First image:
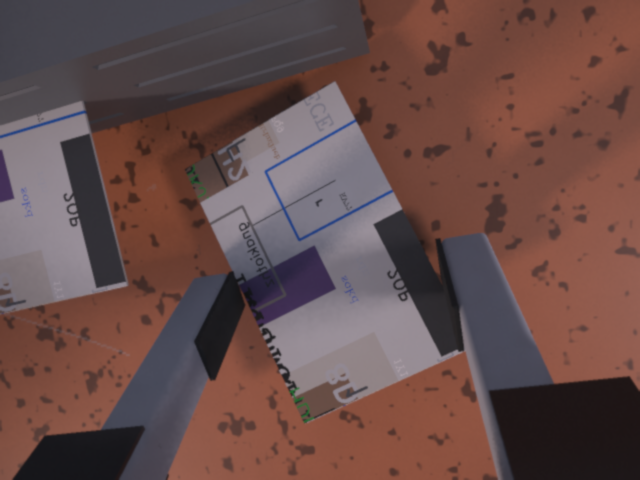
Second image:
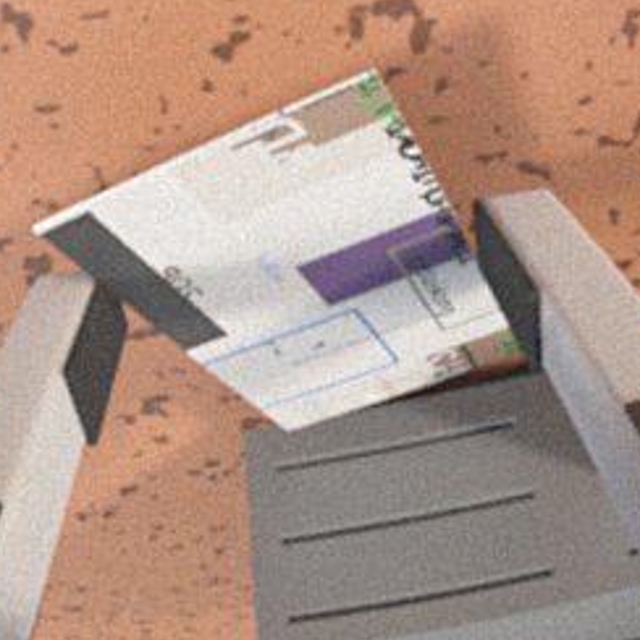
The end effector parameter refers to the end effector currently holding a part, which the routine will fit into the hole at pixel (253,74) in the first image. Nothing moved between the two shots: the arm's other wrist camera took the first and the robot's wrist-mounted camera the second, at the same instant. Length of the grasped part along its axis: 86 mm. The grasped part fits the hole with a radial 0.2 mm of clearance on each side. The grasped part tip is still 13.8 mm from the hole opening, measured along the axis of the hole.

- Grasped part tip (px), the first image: (257, 126)
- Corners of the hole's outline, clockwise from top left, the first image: (171, 98), (339, 48), (340, 50), (173, 98)
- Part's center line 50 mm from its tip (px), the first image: (330, 273)
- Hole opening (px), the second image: (394, 446)
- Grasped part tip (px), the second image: (401, 391)
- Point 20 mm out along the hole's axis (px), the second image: (385, 400)
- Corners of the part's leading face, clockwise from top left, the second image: (293, 425), (514, 349), (516, 353), (294, 429)
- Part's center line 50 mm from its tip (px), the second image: (303, 280)
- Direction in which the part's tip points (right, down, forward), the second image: [0.46, 0.49, 0.74]
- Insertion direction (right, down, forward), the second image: [0.23, 0.65, 0.73]
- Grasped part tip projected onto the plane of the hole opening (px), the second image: (407, 423)
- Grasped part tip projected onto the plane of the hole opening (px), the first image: (247, 82)

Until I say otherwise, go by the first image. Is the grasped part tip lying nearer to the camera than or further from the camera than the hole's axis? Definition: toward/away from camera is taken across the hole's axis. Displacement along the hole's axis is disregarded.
Further

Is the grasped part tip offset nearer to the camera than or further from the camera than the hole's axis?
Further

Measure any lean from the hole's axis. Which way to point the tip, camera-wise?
Toward the camera.

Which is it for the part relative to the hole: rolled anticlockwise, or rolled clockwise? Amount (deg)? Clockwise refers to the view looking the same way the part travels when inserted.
0°

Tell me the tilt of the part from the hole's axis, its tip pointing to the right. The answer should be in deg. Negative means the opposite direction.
-13

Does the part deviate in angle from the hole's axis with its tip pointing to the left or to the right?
Left
